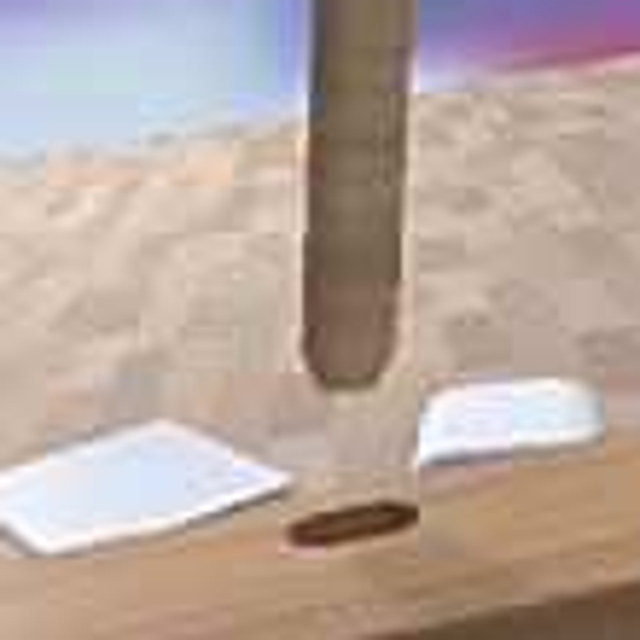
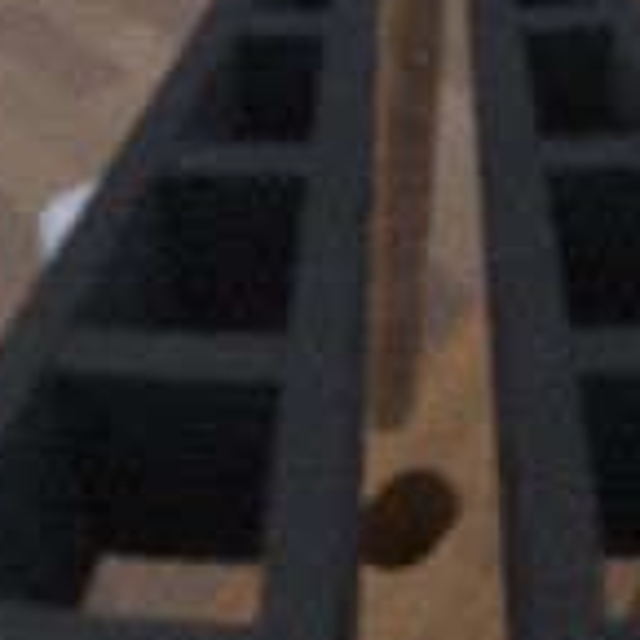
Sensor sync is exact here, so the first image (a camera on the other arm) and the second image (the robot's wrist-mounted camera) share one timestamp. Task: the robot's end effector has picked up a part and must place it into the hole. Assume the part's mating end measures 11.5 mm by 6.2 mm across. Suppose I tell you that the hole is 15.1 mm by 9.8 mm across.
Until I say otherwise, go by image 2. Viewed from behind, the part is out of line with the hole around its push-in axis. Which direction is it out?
Counterclockwise
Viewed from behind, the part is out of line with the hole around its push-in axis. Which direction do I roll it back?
Clockwise
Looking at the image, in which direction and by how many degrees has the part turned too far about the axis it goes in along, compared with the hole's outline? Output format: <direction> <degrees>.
counterclockwise 26.1
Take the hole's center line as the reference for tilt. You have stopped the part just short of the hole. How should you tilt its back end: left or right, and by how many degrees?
Left, 5.6°
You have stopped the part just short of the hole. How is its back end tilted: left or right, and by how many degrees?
Right, 5.6°
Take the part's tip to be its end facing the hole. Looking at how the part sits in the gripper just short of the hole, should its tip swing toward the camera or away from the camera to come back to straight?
Its tip should swing 9.2° away from the camera.
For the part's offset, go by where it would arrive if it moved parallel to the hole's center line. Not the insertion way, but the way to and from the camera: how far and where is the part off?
3.7 mm too far from the camera
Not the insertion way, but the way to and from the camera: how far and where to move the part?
3.7 mm closer to the camera
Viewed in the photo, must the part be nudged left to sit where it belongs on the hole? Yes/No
No
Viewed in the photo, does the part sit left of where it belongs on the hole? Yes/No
Yes
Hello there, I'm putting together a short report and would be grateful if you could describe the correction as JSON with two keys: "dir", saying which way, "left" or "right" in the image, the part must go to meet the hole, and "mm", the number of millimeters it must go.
{"dir": "right", "mm": 1.3}
